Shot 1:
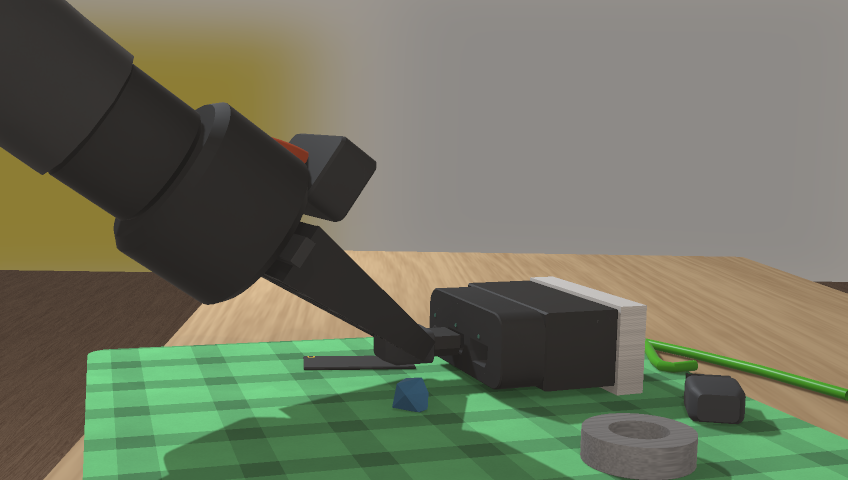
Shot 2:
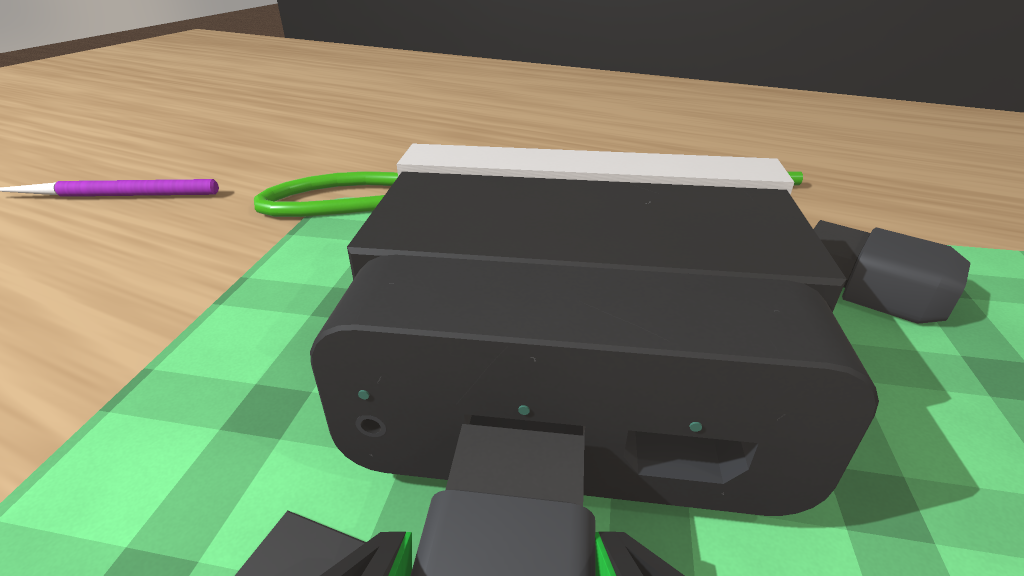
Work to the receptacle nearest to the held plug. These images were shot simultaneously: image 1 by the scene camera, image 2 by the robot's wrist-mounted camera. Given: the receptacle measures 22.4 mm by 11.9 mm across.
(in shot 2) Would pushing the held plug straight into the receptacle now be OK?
Yes. It's lined up and straight, so push it straight in.
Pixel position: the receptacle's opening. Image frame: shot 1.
(455, 341)
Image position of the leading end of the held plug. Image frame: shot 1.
(452, 341)
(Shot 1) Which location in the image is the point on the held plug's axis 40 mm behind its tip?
(383, 345)
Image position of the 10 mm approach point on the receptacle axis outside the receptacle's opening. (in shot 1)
(438, 342)
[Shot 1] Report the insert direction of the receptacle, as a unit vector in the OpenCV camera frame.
[0.93, -0.02, 0.37]
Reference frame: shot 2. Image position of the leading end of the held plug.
(522, 450)
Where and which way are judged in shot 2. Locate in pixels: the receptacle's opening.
(523, 441)
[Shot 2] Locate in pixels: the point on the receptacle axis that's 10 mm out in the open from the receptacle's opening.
(517, 486)
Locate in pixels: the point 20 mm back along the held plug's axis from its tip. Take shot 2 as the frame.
(508, 550)
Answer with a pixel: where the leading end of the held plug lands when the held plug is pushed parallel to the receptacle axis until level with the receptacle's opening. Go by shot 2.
(523, 442)
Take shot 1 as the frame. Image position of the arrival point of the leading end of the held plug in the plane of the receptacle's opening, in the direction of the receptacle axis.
(455, 341)
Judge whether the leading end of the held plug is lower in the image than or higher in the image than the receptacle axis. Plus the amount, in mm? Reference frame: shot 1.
lower, 0.1 mm
